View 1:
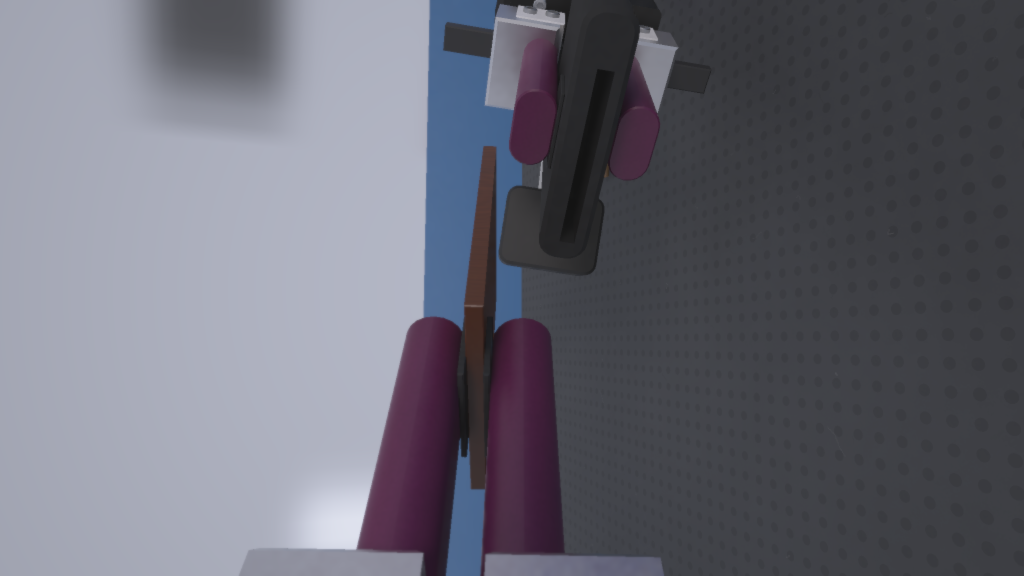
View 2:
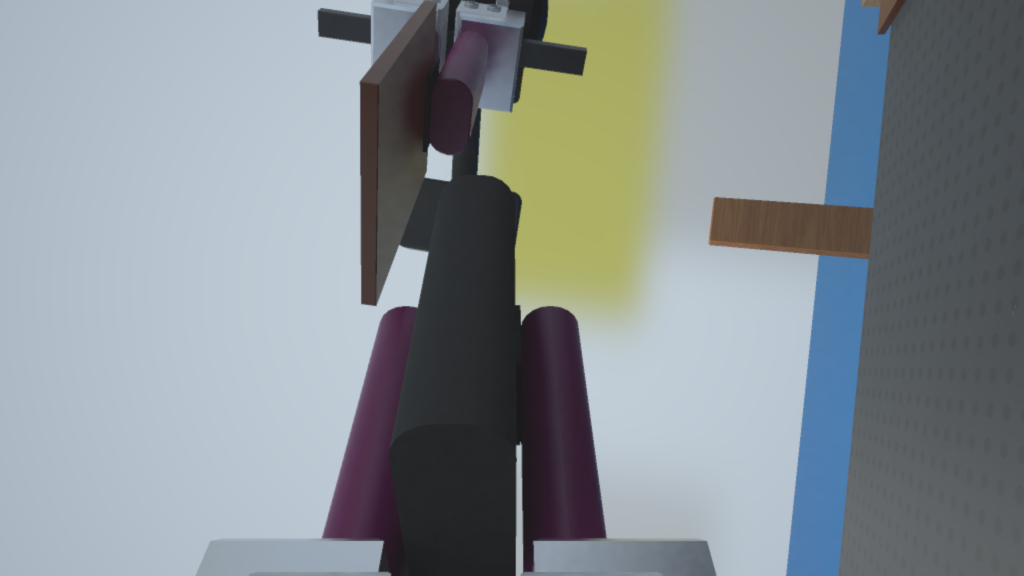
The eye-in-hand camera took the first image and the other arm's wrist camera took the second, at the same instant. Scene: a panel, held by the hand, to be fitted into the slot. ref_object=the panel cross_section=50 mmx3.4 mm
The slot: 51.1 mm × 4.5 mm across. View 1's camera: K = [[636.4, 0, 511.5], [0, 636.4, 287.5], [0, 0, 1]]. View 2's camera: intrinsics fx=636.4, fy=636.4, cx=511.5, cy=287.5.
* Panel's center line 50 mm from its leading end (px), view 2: (412, 118)
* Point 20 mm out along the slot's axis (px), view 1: (587, 197)

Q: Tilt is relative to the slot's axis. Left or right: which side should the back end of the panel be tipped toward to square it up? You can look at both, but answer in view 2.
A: Left

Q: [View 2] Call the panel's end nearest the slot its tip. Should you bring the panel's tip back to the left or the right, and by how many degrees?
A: The right, 3°
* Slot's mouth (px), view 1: (584, 163)
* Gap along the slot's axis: 2.7 mm
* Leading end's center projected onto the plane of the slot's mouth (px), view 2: (366, 213)
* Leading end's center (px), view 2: (368, 206)

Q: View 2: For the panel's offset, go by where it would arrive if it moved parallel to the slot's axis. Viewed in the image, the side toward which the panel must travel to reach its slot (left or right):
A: Right

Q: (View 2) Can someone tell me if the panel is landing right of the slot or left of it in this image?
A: It's landing left of it.
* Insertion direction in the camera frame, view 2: [0.00, 0.58, -0.81]
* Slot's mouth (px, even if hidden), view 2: (485, 306)

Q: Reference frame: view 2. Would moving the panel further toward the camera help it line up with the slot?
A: No

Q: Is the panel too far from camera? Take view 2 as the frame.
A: No
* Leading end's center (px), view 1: (490, 227)

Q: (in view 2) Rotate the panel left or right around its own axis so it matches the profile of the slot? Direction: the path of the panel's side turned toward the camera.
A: Left

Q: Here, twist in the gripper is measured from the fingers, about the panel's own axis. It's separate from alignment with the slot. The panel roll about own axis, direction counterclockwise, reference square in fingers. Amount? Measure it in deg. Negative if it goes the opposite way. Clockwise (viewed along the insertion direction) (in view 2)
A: 0
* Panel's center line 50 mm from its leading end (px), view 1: (481, 336)
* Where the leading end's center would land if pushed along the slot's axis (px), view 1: (491, 223)
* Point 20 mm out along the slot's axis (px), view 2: (488, 256)

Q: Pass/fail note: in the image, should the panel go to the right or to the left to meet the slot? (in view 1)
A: To the right
